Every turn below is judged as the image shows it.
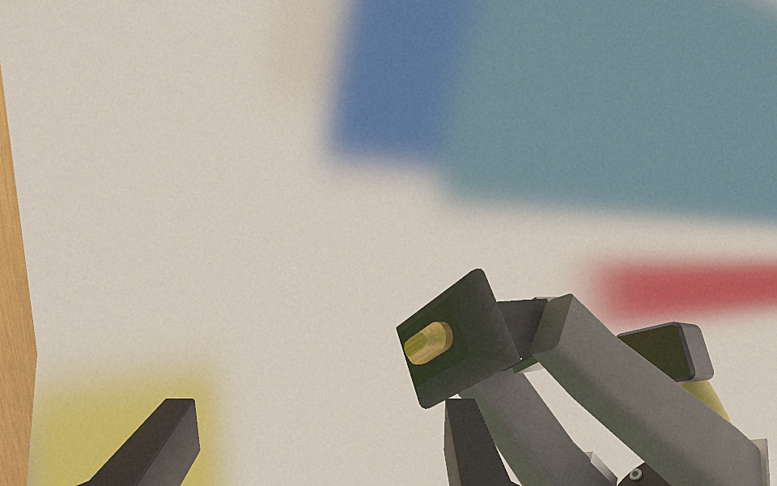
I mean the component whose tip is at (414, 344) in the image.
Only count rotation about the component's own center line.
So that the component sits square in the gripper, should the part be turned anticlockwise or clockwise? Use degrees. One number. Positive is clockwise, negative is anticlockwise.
11
